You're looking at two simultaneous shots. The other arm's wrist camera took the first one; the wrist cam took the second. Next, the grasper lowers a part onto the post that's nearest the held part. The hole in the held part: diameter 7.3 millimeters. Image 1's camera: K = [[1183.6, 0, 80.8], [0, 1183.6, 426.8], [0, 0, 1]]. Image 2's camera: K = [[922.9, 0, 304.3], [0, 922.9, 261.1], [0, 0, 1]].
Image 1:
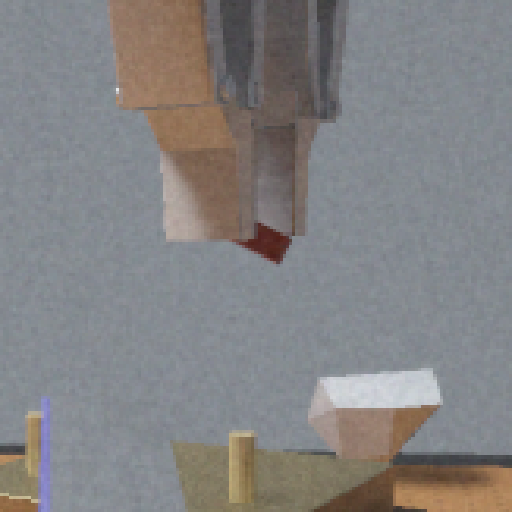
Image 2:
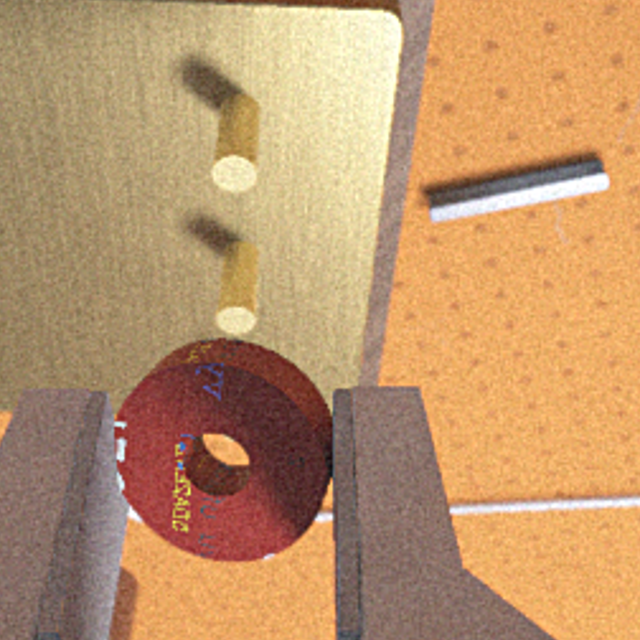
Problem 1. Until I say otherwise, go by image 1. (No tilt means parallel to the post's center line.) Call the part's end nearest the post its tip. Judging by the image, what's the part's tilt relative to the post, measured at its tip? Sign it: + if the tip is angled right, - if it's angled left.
-27°
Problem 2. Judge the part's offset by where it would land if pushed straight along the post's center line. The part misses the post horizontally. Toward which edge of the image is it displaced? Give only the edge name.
left
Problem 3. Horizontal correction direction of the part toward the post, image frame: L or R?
R
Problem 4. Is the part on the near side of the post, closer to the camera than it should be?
Yes
